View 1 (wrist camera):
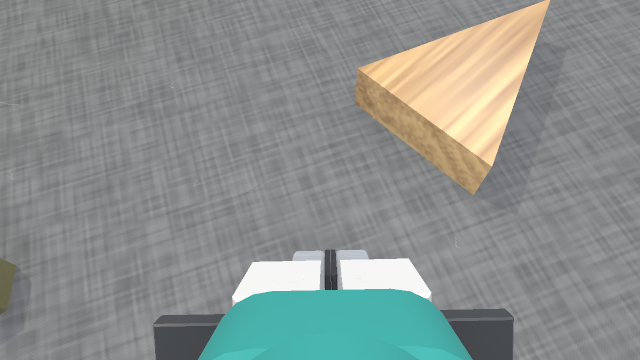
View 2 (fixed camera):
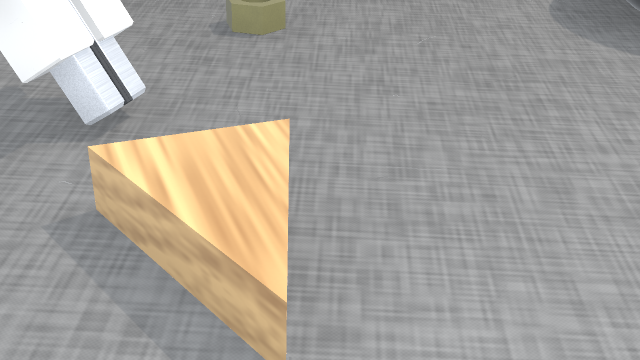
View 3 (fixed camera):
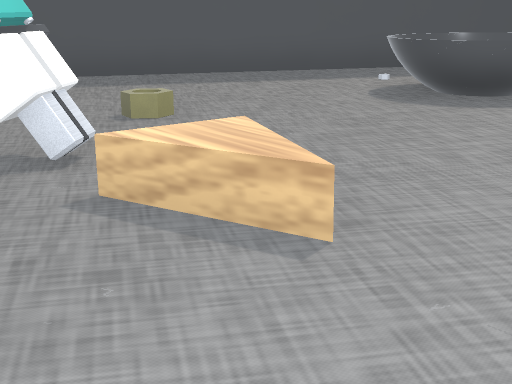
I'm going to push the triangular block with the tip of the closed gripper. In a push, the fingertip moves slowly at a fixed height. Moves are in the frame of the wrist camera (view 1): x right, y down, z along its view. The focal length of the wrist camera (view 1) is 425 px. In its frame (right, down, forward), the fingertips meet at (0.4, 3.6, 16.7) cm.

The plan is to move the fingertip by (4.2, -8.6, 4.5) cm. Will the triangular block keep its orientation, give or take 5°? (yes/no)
no

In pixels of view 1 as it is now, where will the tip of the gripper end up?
(412, 78)

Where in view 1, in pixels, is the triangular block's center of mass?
(460, 89)

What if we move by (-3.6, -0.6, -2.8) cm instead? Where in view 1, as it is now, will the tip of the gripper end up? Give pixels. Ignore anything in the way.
(221, 269)

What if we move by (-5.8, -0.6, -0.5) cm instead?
(178, 257)
